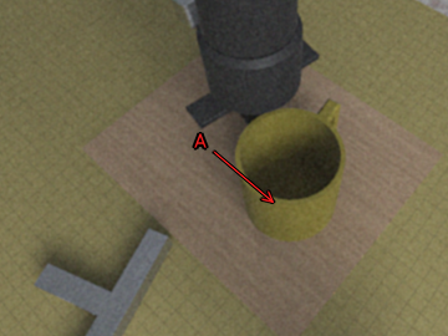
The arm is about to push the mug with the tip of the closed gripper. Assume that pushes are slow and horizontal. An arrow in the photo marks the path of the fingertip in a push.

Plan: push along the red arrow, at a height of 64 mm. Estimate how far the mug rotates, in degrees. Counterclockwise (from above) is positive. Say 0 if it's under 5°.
41
